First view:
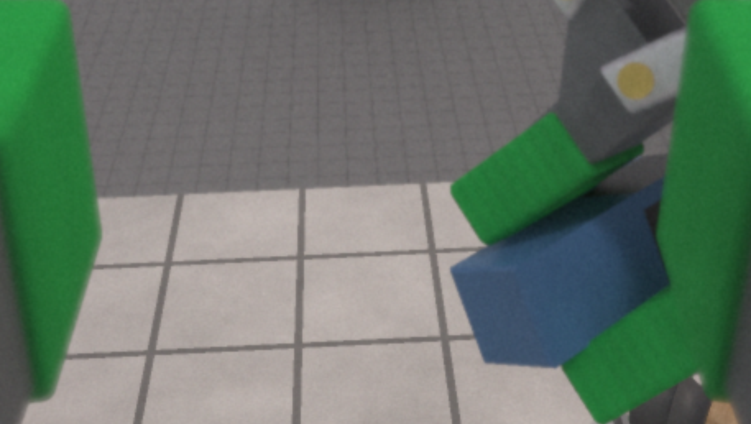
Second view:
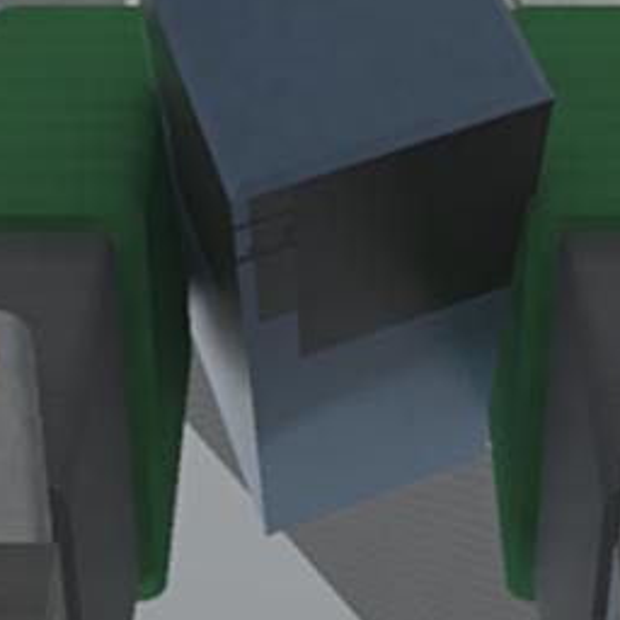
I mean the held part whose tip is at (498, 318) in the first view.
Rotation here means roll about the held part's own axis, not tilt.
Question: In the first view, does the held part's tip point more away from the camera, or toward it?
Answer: Toward

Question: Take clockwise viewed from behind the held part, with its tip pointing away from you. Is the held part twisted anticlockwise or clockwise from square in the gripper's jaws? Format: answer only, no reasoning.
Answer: Anticlockwise

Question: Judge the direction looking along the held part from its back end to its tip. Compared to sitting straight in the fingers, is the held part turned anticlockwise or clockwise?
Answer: Anticlockwise
